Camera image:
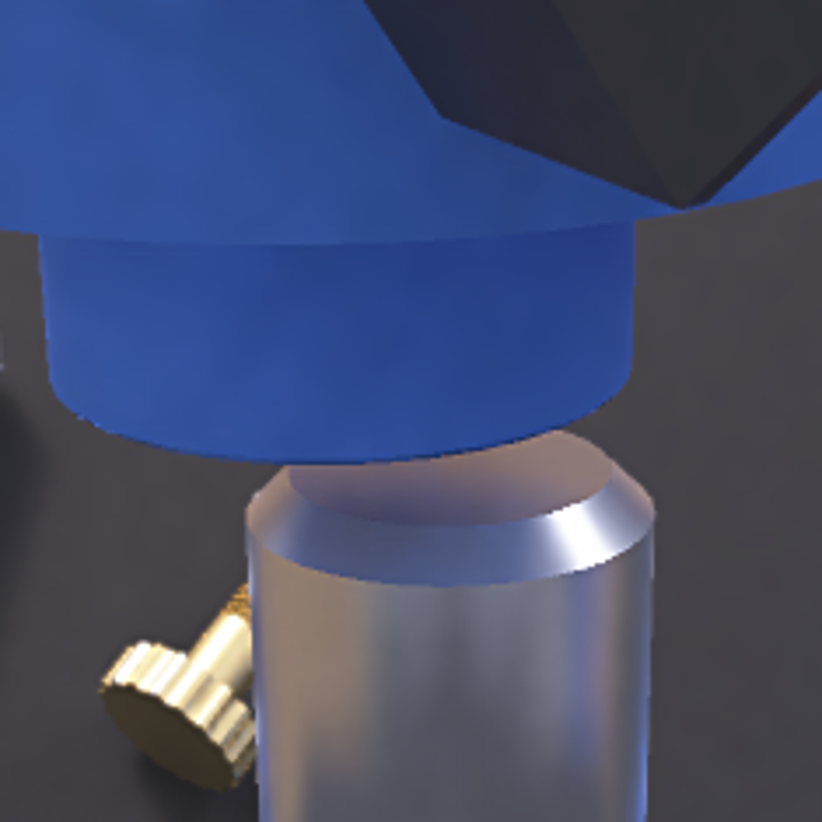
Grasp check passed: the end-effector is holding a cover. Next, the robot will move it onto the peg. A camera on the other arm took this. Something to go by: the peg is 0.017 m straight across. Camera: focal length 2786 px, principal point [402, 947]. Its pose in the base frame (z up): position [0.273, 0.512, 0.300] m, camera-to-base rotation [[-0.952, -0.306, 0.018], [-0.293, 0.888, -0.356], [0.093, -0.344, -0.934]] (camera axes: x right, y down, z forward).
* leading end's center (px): [341, 369]
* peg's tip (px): [449, 468]
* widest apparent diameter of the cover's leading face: 578 px
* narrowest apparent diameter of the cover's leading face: 179 px
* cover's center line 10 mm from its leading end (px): [334, 119]
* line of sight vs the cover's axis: 72°
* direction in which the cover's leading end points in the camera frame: [0.02, 0.87, 0.49]
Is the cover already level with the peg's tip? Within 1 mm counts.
no
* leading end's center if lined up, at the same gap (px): [448, 366]
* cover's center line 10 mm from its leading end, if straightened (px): [334, 119]
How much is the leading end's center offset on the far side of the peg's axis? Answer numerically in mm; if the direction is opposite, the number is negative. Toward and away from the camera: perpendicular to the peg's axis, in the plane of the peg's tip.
0
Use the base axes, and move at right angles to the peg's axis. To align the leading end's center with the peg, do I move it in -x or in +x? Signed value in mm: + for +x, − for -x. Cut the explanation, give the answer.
-4
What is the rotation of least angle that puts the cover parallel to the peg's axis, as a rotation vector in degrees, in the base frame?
[0, 0, 0]
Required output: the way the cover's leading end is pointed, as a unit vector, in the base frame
[-0.27, 0.60, -0.76]
